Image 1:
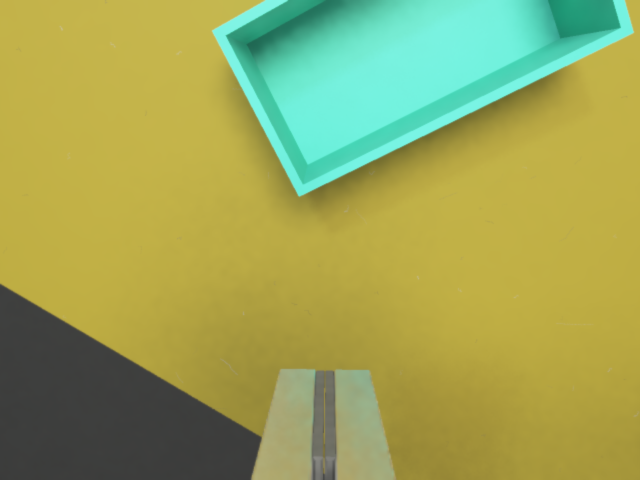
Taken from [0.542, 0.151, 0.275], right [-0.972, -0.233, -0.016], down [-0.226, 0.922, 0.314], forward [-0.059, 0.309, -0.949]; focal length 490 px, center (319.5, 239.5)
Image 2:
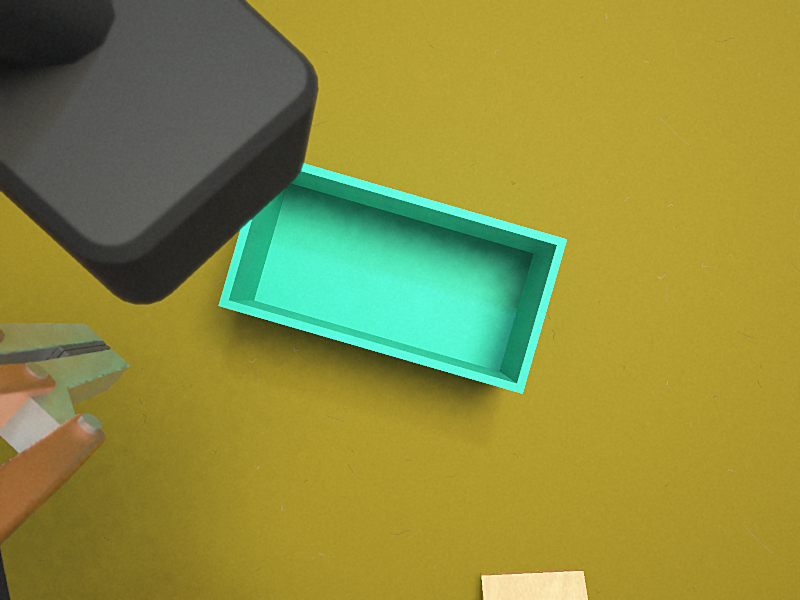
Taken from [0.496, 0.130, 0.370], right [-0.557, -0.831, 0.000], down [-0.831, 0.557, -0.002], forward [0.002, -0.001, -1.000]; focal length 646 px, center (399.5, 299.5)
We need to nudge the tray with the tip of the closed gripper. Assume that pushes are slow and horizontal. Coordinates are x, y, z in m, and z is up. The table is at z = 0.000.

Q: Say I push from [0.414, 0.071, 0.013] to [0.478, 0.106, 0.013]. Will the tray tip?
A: No.

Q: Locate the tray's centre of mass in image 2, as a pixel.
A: [393, 275]
